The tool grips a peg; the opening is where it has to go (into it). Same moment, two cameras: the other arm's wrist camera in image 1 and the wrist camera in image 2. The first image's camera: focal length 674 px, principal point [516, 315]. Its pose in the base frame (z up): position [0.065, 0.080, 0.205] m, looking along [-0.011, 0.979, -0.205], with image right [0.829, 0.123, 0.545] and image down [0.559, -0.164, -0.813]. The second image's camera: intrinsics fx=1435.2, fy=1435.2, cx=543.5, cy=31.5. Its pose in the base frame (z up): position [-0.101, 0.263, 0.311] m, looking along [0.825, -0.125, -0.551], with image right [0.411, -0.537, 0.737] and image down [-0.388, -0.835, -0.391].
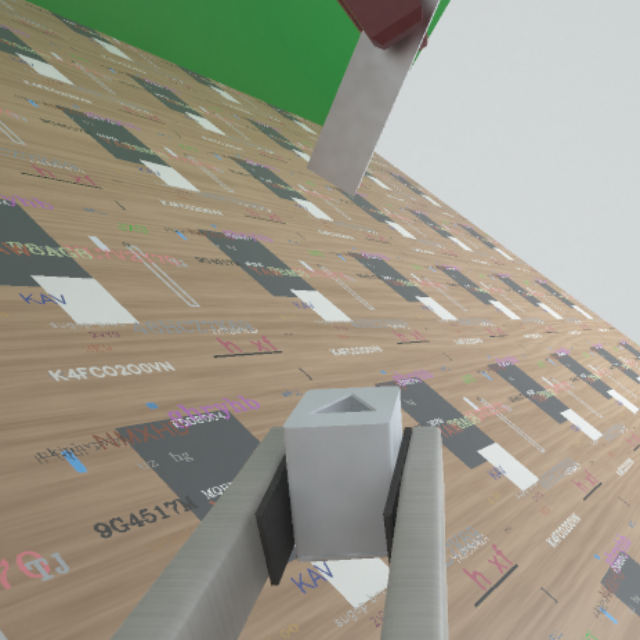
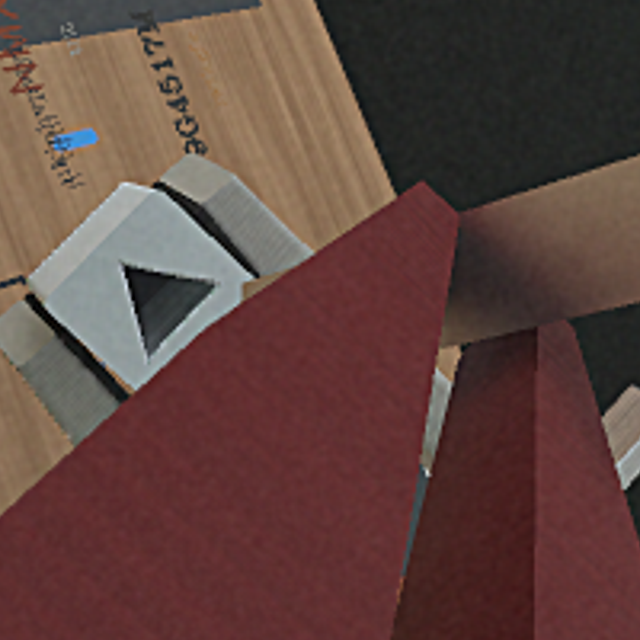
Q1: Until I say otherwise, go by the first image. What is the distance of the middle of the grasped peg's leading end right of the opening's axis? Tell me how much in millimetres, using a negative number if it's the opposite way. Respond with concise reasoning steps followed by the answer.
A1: Tip at [339, 183], opening at [345, 405]
Gap along the axis ≈ 53.2 mm
Pushed straight in, it lands at [356, 407]
Its miss has a component of 10.9 px right
Scale that way ≈ 4.25 px/mm
Offset = 10.9 / 4.25 = 2.6 mm
Final answer: 2.6
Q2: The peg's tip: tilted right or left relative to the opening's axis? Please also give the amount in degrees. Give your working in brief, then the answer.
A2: Tip at [339, 183]
30 mm back along its center line: [394, 56]
If it were straight, that would be at [329, 41]
The difference has a component of 62.8 px right
At about 4.79 px/mm, that's 62.8 / 4.79 = 13.1 mm
Its back end leans asin(13.1 / 30) = 26° that way, so its tip points left
Final answer: 26 degrees left
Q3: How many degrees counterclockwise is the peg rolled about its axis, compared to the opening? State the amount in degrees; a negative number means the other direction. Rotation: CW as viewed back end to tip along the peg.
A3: -25
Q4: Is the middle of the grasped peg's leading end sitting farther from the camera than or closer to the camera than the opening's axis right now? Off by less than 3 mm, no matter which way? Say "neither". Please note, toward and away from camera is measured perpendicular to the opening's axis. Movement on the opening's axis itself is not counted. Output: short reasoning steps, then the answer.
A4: Tip at [339, 183], opening at [345, 405]
Gap along the axis ≈ 53.2 mm
Pushed straight in, it lands at [356, 407]
Its miss has a component of 3.2 px closer to the camera
Scale that way ≈ 1.38 px/mm
Offset = 3.2 / 1.38 = 2.3 mm
Final answer: neither
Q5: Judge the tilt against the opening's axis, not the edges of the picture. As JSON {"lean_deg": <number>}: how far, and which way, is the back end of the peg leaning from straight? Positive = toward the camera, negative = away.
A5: {"lean_deg": 12}
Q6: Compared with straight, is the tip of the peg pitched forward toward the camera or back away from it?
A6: The tip is pitched back away from the camera.
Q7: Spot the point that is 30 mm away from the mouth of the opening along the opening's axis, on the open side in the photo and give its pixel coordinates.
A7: [336, 284]
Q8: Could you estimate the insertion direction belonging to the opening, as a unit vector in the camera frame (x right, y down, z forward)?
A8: [0.02, 0.98, 0.22]
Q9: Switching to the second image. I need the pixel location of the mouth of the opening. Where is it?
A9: [163, 302]
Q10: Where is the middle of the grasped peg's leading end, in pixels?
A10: [266, 343]
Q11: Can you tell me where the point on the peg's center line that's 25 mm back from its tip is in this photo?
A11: [404, 306]
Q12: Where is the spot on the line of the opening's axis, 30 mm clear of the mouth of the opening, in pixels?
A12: [201, 327]
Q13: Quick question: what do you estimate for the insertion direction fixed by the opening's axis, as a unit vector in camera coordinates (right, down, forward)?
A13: [-0.41, 0.06, 0.91]
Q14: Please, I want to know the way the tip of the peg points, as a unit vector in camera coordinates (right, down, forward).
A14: [-0.73, 0.30, 0.62]
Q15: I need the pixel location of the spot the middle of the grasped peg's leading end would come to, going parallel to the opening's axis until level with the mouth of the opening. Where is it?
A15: [185, 296]
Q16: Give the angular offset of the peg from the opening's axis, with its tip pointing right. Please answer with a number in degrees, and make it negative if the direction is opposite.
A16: -24
